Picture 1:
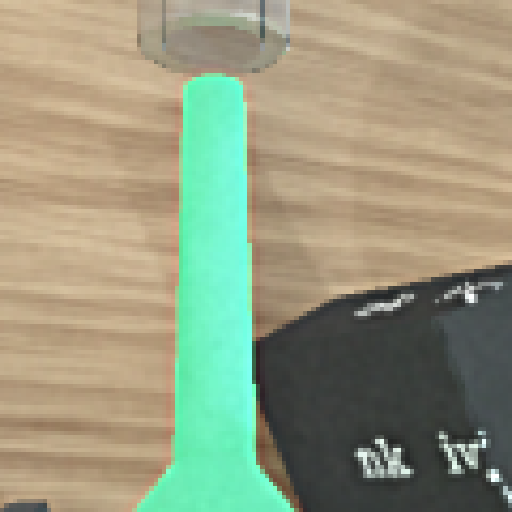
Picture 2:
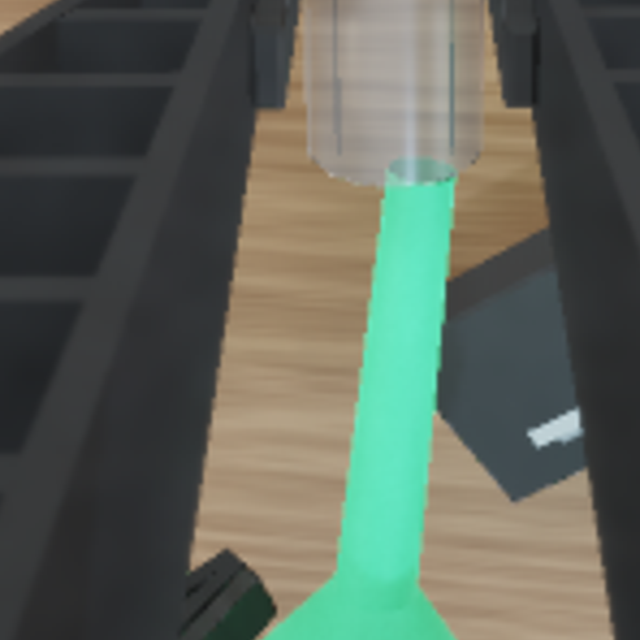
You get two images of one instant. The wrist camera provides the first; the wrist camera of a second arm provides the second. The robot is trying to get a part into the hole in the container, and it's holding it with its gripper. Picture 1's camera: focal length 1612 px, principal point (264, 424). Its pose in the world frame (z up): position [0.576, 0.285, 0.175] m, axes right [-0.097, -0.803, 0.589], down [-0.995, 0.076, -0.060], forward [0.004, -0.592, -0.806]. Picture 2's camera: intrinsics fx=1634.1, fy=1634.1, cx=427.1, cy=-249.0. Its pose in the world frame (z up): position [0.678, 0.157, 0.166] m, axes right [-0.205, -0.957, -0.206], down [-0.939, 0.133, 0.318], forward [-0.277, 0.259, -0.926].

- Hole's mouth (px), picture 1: (213, 47)
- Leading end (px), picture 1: (213, 90)
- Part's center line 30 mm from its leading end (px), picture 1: (214, 389)
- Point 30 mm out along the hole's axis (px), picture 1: (212, 363)
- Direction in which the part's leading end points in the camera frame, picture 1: [-0.01, -0.94, 0.34]
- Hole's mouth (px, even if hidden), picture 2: (394, 147)
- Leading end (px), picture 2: (421, 170)
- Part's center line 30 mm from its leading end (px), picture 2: (384, 509)
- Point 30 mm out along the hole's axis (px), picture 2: (395, 473)
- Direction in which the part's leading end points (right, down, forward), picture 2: [0.11, -0.99, -0.12]
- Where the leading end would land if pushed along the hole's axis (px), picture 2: (422, 136)
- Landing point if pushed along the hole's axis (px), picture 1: (213, 60)
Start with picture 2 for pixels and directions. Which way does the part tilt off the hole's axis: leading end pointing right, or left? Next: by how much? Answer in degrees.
Right, 6 degrees
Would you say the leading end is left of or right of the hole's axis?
Right
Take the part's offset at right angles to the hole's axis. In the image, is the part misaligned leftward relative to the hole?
No
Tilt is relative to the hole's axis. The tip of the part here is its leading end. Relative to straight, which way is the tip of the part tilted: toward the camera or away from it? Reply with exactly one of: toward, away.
away
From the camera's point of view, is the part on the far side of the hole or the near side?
The far side
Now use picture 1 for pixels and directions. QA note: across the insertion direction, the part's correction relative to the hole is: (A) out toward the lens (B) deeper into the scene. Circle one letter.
A
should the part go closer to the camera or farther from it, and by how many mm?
closer to the camera, 3 mm
